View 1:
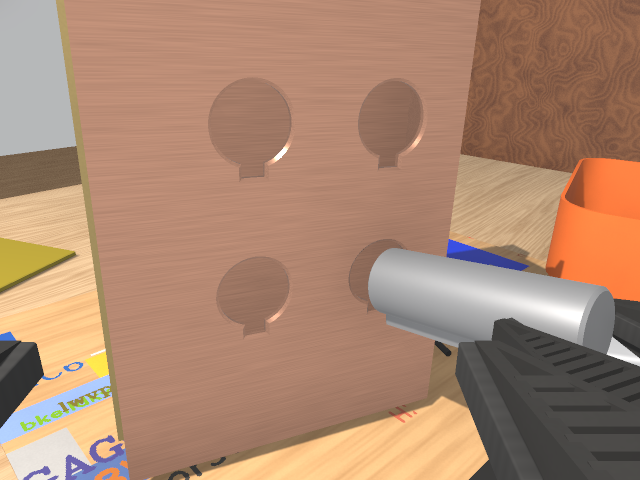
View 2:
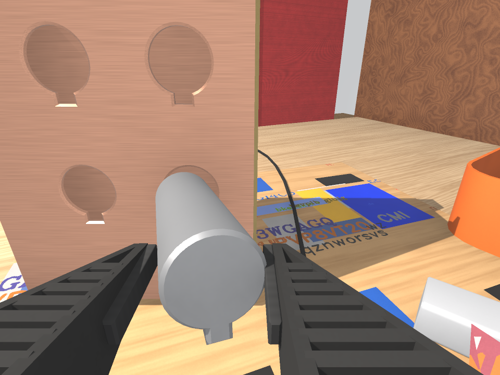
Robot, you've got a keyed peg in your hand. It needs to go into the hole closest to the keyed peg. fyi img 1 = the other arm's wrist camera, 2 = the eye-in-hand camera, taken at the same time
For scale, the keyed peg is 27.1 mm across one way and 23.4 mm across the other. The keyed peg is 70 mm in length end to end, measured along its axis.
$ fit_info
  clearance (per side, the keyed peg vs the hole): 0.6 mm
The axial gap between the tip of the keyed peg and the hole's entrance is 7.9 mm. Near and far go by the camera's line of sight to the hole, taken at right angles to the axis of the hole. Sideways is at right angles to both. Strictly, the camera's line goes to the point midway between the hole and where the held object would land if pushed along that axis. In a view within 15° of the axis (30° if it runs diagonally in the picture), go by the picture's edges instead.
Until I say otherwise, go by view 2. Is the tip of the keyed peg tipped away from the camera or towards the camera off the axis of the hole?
Away
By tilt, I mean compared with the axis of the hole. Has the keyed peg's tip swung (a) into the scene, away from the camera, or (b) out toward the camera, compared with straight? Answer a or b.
a
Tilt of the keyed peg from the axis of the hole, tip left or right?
Left
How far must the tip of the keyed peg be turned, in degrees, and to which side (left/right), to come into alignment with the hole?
11.8 degrees, right
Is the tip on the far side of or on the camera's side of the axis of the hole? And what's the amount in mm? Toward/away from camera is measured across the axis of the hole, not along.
0.0 mm
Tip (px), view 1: (388, 280)
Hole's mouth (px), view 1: (380, 272)
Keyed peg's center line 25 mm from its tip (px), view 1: (449, 295)
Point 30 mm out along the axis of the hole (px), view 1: (428, 310)
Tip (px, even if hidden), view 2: (183, 198)
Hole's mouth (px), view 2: (190, 192)
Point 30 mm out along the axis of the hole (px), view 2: (174, 226)
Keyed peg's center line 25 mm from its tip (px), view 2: (190, 216)
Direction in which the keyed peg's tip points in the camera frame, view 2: [-0.32, -0.22, 0.92]
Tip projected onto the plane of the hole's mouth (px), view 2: (187, 190)
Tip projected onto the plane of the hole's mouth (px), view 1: (377, 271)
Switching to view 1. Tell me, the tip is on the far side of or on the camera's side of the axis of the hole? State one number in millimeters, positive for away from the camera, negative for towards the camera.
-1.7
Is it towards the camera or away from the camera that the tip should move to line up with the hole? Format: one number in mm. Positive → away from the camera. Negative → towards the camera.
+1.7
